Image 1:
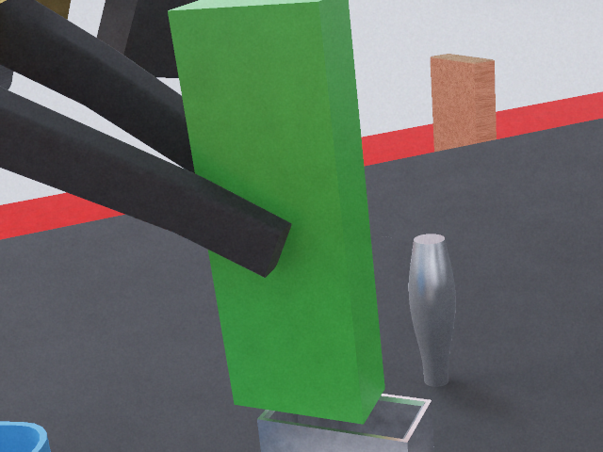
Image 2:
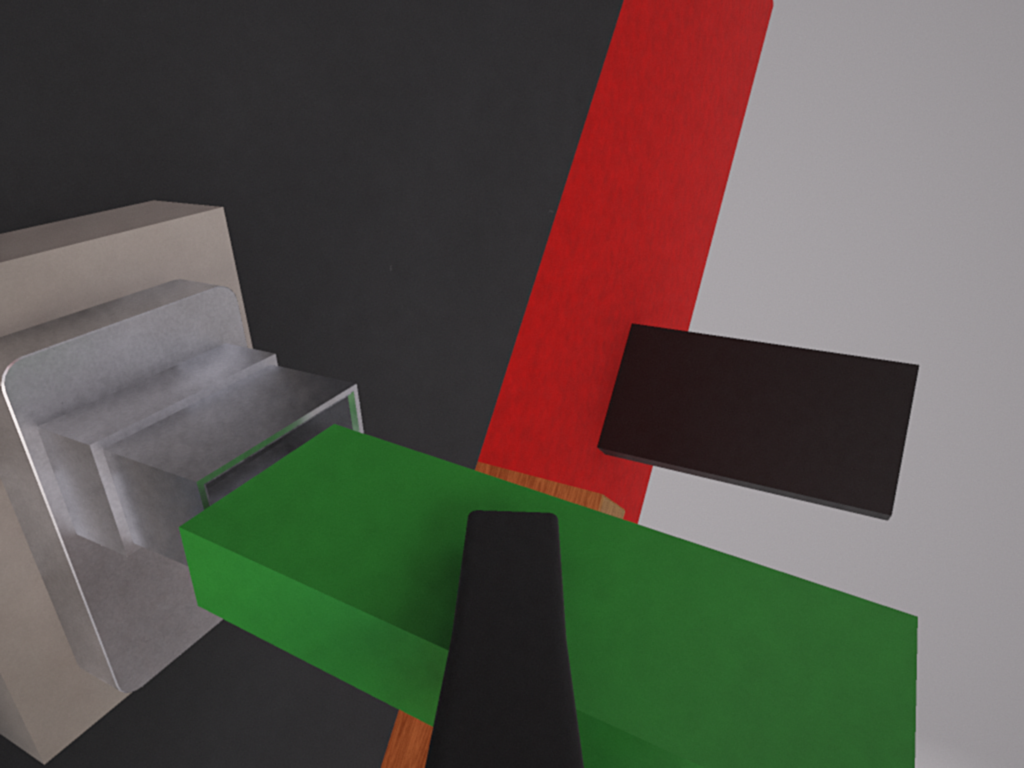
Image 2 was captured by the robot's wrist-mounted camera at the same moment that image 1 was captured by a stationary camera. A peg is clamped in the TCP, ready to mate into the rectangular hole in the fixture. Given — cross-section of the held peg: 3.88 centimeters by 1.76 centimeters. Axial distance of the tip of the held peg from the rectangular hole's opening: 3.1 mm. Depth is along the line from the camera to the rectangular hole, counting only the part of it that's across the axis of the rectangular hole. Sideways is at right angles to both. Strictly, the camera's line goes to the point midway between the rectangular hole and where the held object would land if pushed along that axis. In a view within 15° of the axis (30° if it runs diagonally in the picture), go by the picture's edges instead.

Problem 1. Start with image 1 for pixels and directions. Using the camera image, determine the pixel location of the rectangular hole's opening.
(344, 409)
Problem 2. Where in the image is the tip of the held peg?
(309, 396)
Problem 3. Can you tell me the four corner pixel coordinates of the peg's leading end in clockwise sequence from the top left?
(261, 372), (385, 388), (363, 424), (234, 404)
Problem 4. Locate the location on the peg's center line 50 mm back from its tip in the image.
(287, 232)
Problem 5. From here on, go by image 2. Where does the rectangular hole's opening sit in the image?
(295, 474)
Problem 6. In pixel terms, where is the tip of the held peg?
(271, 507)
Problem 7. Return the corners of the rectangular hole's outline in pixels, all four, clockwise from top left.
(209, 486), (351, 396), (361, 465), (230, 565)
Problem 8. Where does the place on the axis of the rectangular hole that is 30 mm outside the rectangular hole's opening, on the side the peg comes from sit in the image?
(415, 511)
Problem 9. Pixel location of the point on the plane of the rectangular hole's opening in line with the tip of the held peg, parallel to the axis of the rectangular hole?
(259, 503)
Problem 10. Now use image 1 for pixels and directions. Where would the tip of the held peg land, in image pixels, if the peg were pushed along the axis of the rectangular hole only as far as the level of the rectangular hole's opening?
(310, 406)
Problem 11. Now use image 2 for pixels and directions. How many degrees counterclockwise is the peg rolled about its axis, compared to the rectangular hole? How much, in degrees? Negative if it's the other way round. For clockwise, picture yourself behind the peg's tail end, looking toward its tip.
0
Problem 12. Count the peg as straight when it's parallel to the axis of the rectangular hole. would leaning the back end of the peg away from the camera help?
no
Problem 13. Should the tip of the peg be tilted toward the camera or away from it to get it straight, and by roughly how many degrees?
Away from the camera, 3°
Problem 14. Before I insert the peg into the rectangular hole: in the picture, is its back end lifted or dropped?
Dropped
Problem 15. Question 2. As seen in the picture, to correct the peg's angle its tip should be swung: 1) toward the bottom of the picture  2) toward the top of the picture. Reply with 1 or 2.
1
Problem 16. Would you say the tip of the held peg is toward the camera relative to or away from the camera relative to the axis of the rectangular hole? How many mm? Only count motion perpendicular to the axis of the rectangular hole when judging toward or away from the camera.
toward, 6.6 mm
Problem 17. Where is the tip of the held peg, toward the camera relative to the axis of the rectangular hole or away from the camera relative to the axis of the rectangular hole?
toward
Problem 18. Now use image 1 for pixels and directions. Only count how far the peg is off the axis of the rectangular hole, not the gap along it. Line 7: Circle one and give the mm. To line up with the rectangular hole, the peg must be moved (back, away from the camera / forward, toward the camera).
Forward, toward the camera, 3.5 mm
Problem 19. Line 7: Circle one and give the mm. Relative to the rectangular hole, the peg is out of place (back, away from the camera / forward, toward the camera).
Back, away from the camera, 3.5 mm
